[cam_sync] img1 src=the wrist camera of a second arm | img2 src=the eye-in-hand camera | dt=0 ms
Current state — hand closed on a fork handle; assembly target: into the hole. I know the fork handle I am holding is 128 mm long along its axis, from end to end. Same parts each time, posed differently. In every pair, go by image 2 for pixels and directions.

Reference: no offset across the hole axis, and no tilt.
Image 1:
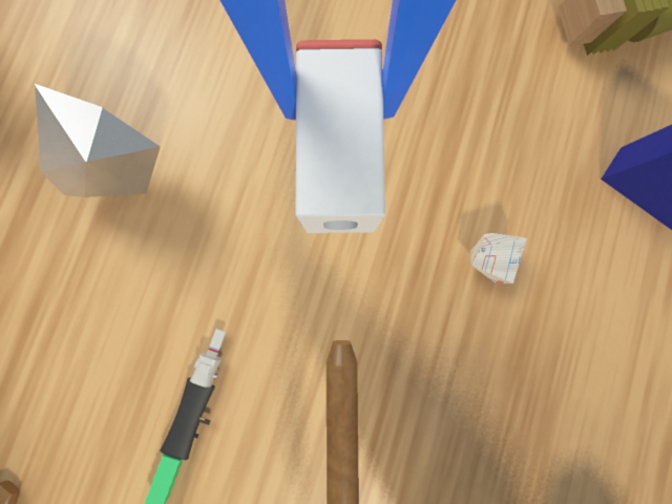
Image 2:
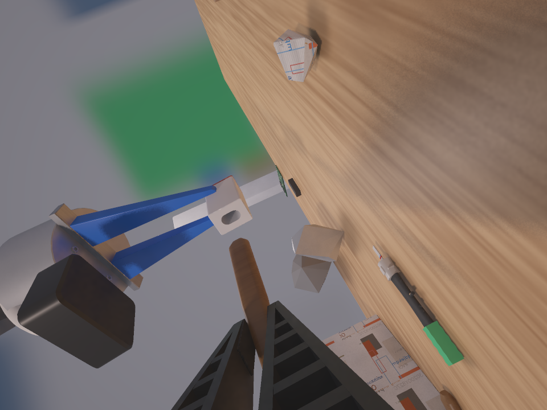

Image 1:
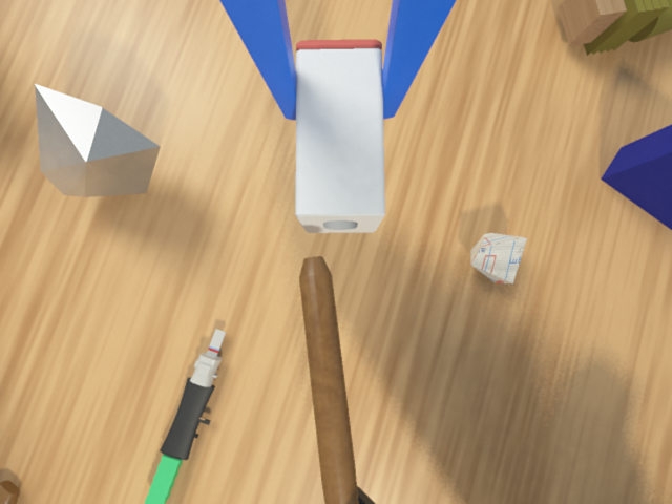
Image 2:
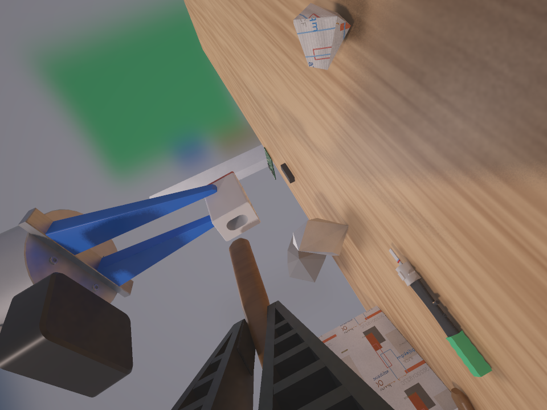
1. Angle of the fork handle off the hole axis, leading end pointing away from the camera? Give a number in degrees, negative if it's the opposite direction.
6

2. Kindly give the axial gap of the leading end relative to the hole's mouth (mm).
8.2

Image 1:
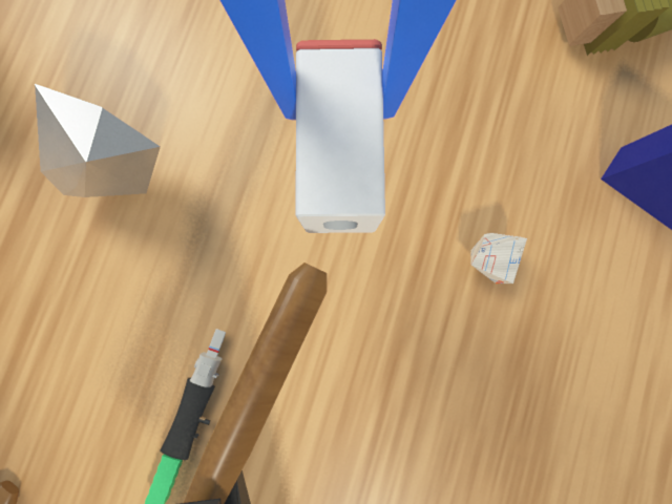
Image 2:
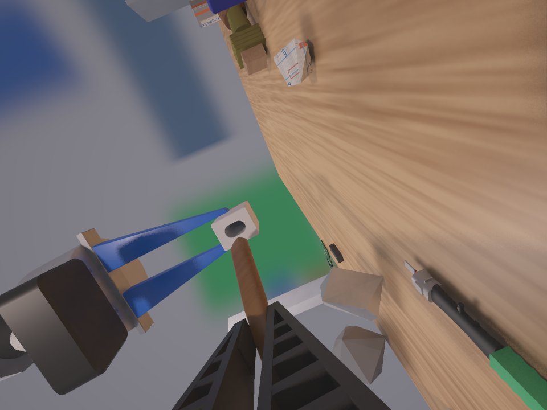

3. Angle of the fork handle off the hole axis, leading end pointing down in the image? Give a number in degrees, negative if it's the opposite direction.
-22

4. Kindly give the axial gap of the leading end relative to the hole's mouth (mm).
10.0

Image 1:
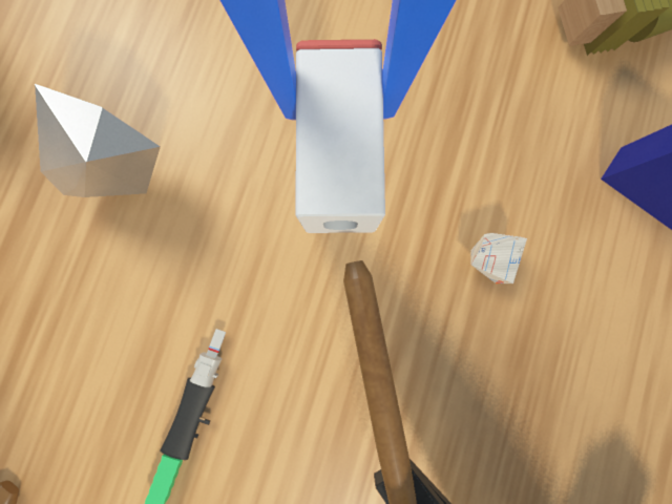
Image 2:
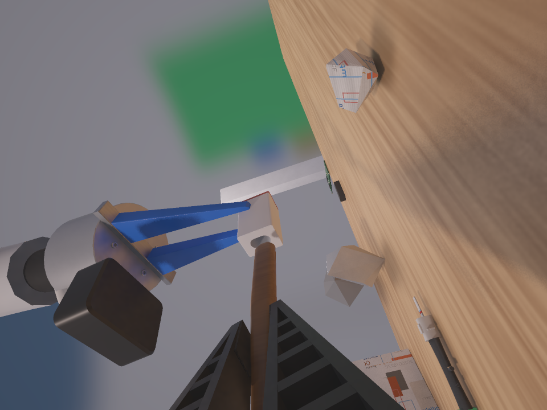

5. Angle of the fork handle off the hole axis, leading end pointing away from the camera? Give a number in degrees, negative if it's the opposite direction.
10

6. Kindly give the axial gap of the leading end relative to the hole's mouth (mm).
8.5

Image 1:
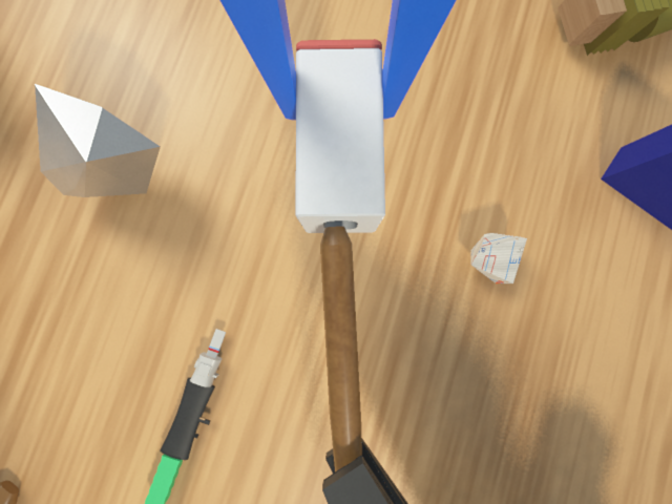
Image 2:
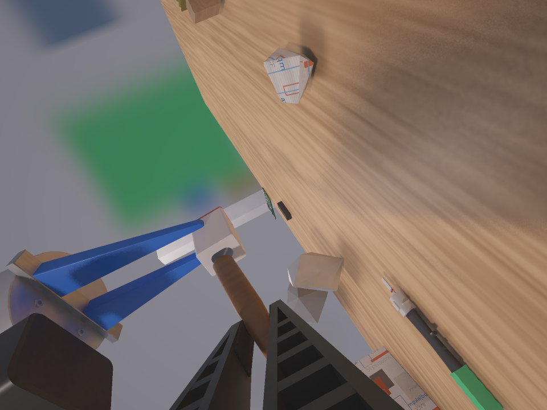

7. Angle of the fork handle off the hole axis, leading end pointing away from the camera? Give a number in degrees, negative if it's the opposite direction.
5

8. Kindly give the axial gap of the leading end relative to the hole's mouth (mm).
0.6
